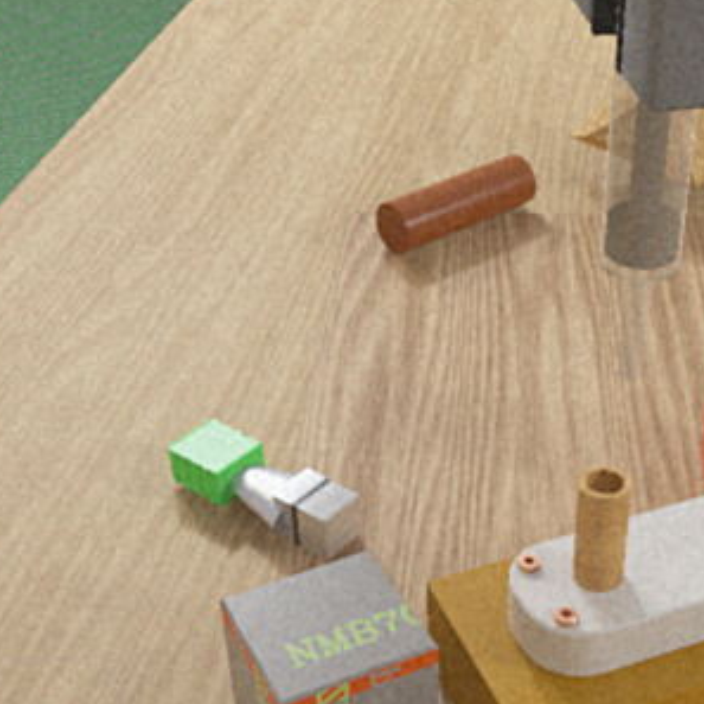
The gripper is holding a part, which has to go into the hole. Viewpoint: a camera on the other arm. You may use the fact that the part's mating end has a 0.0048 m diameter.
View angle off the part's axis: 55°
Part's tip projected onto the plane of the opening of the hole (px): (619, 479)
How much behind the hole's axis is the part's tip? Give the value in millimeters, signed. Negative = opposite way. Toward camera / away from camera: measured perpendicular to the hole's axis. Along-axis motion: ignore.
1.0
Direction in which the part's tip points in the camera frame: [-0.01, 0.78, 0.62]
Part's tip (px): (628, 373)
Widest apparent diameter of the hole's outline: 40 px
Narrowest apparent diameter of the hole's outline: 24 px
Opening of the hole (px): (605, 481)
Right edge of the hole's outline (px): (624, 483)
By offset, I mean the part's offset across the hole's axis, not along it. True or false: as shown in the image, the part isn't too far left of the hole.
True
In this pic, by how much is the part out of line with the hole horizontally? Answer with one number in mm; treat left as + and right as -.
-2.5 mm
